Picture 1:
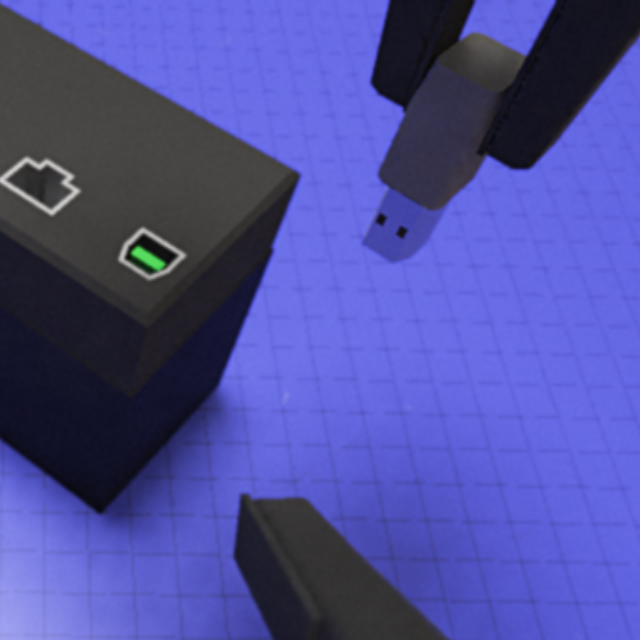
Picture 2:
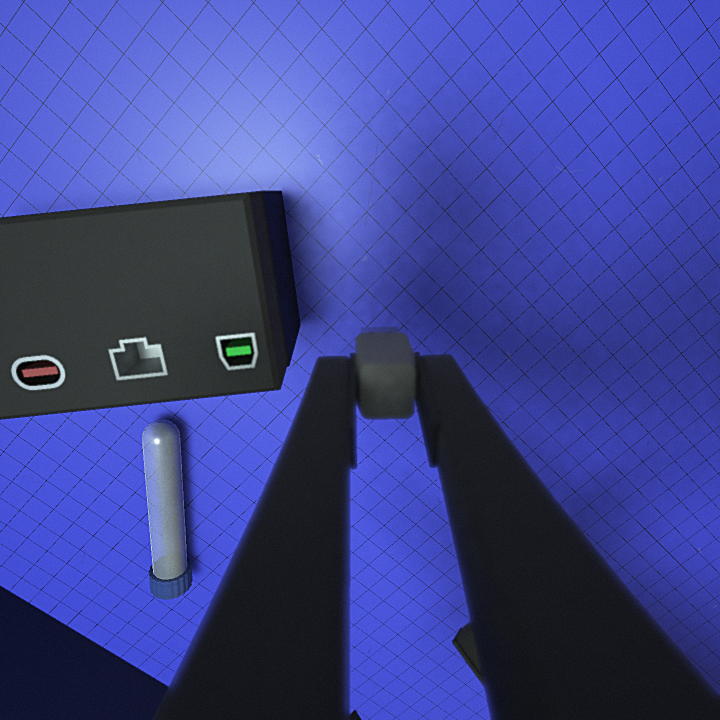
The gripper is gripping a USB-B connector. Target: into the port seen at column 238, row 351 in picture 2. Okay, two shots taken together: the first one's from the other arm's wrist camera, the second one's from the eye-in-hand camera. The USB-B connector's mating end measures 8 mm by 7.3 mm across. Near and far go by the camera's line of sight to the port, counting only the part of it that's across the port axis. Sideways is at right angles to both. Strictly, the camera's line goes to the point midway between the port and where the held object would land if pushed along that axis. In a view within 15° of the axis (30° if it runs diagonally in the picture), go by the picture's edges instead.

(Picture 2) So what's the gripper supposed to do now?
Turn the USB-B connector 5 degrees counterclockwise, as seen from its rear end. Shift the USB-B connector 32.3 mm left and 17.8 mm away from the camera. Then push it straight in.
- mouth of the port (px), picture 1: [149, 255]
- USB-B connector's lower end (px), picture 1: [389, 243]
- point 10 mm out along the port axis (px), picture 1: [158, 214]
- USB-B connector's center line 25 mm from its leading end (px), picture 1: [468, 94]
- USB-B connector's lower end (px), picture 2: [378, 342]
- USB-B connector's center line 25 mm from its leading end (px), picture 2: [385, 382]
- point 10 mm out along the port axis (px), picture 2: [230, 364]
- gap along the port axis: 23.9 mm
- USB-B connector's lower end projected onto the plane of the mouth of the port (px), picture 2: [371, 316]
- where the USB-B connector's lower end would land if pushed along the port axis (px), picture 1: [334, 342]
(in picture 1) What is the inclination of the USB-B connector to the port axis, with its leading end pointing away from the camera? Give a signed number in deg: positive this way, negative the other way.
-2
